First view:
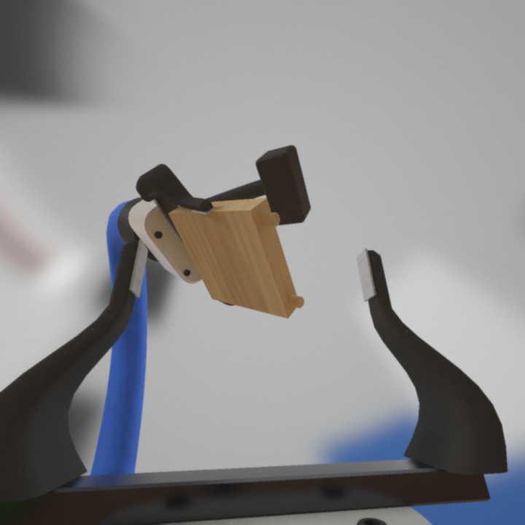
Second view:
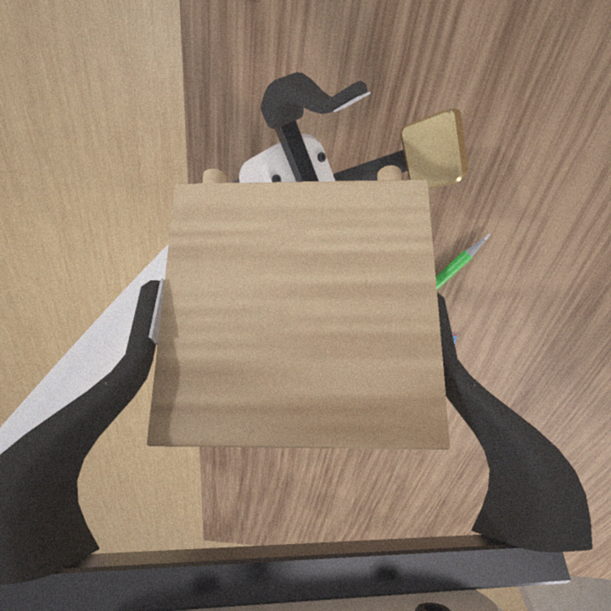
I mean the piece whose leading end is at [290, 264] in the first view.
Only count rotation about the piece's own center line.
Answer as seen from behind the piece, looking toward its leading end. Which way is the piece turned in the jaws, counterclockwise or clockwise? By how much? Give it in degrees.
9° counterclockwise

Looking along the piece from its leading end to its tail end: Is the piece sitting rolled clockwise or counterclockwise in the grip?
clockwise

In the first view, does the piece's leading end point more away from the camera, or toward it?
toward

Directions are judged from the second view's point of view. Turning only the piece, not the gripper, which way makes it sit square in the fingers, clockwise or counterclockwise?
clockwise

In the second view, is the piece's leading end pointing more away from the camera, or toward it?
away

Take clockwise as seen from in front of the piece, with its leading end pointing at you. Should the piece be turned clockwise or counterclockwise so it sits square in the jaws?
counterclockwise
